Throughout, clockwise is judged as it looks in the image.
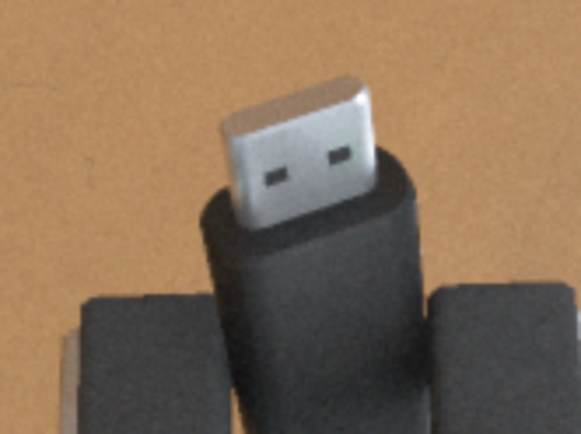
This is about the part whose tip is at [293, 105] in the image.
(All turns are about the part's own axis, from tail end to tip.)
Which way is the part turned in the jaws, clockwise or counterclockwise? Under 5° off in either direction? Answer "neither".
counterclockwise
